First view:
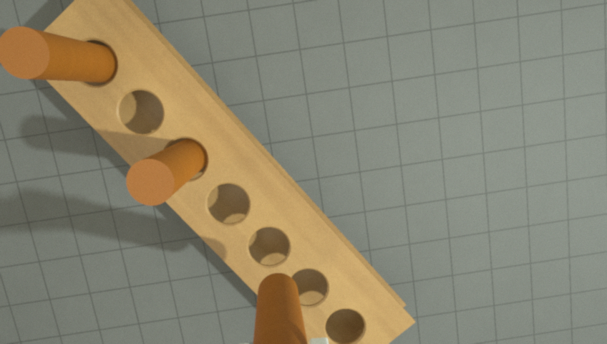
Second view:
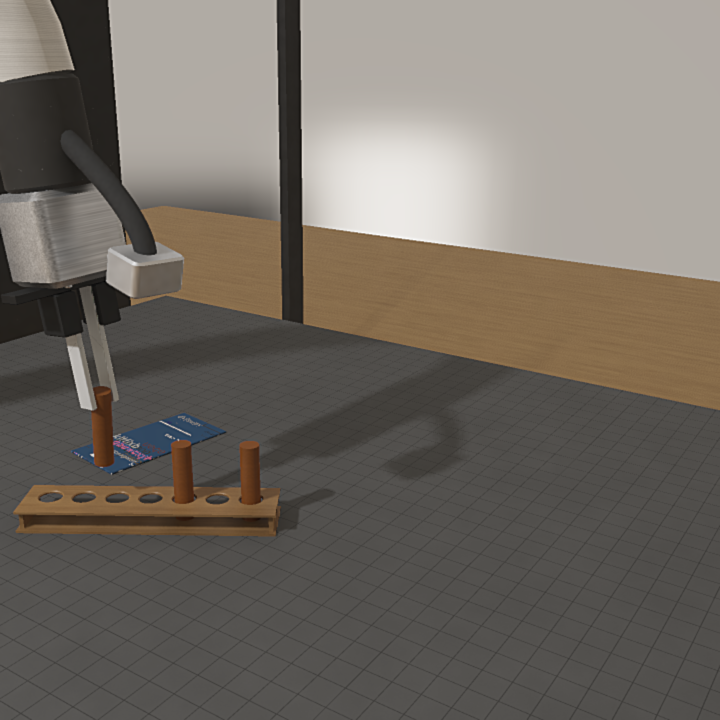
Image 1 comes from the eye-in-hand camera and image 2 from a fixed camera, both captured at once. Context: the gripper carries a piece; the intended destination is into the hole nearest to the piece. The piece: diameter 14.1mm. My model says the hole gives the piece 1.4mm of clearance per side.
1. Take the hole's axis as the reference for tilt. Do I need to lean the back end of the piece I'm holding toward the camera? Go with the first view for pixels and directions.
No.

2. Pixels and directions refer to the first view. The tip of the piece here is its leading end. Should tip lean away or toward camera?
toward

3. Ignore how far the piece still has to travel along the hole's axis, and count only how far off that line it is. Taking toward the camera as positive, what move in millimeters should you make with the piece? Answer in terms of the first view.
5.8 mm

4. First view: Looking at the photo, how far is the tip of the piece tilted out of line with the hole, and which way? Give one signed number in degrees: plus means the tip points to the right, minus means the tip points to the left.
-2°

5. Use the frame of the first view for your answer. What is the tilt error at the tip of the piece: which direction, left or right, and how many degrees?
Left, 2°

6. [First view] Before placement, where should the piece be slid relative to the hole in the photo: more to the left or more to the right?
It should be slid more to the left.
